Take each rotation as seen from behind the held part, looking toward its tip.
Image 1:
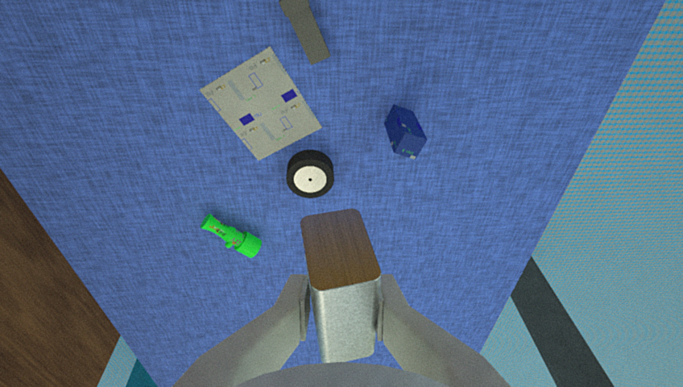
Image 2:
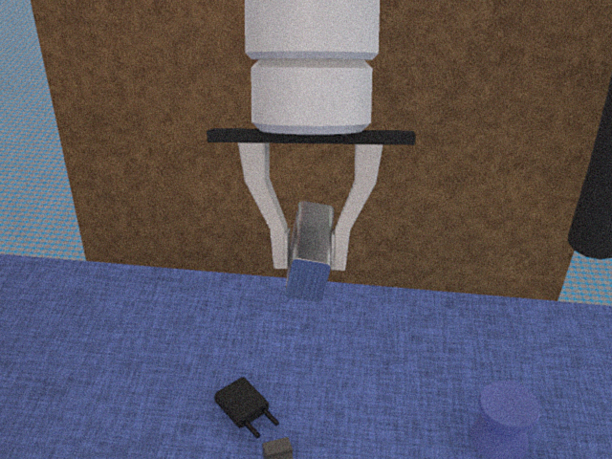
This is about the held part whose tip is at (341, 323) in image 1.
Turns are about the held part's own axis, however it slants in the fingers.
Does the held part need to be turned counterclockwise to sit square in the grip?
No

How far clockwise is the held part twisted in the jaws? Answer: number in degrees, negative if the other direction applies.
-12
